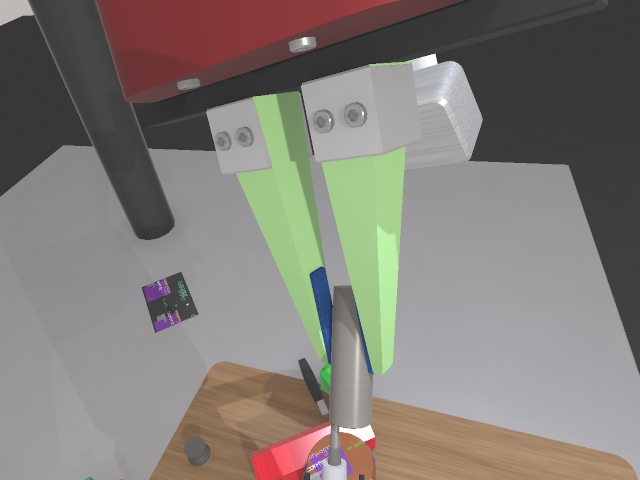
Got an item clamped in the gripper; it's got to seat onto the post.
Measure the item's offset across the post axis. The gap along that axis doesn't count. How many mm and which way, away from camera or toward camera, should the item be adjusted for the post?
1 mm toward the camera.
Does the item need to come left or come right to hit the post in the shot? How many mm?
Left, 4 mm
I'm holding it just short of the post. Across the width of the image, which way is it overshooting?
To the right.
